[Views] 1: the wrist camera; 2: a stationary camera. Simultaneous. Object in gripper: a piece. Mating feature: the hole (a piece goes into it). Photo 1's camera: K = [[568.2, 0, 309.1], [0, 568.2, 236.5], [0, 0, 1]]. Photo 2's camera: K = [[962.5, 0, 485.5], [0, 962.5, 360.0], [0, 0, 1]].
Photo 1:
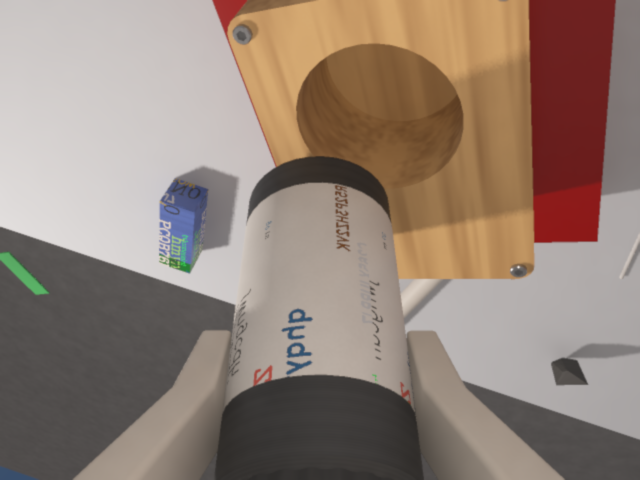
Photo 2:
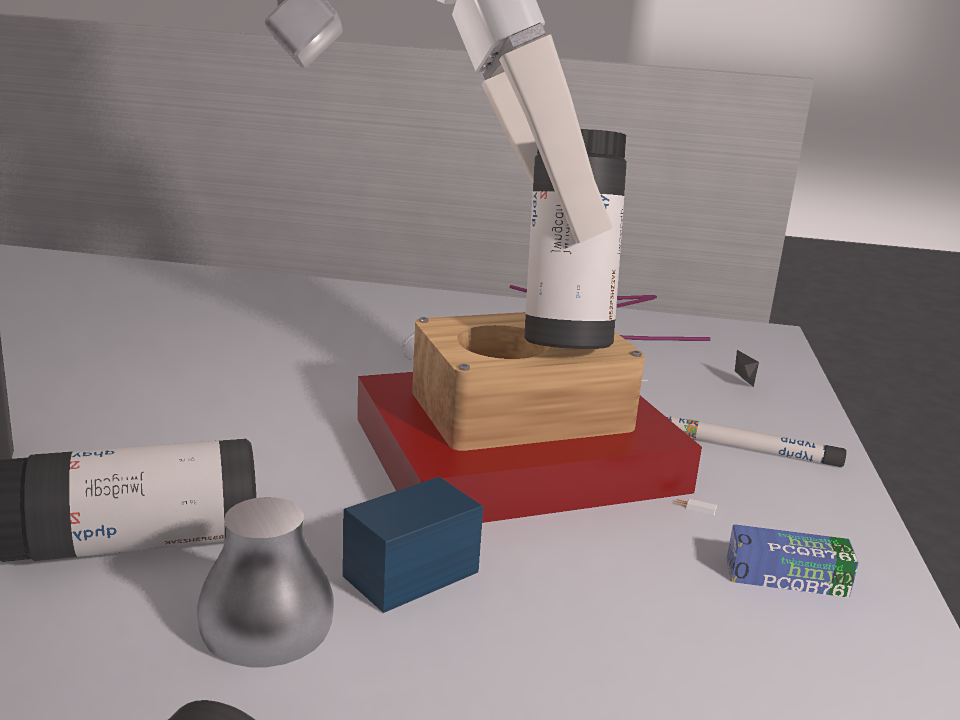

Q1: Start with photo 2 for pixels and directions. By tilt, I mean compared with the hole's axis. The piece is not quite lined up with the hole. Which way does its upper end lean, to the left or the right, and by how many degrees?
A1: To the left, 2°
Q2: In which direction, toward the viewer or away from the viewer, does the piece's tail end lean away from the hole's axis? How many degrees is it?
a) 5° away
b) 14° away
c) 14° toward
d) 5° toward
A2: b
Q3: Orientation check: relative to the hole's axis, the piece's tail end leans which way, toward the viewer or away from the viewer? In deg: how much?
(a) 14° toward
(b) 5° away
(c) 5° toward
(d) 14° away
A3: d
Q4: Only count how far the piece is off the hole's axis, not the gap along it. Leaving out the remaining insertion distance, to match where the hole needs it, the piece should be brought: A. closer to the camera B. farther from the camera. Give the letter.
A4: B
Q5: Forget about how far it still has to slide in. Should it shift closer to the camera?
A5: No
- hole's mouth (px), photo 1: (377, 123)
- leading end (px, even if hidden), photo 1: (318, 208)
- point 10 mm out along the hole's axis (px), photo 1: (371, 141)
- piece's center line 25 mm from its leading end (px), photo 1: (318, 259)
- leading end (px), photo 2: (568, 343)
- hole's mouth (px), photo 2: (503, 341)
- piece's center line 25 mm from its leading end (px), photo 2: (571, 298)
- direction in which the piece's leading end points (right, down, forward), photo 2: [-0.05, 0.99, 0.14]
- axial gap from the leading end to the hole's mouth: 0.0068 m
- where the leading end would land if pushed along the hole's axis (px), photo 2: (567, 354)
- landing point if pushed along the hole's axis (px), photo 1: (323, 196)
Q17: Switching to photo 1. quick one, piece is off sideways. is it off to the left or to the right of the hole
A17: to the left
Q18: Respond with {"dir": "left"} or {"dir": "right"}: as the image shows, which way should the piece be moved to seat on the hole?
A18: {"dir": "right"}
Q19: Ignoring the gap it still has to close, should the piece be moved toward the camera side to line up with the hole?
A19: Yes
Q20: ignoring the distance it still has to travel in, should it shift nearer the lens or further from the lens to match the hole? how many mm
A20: nearer the lens, 37.4 mm
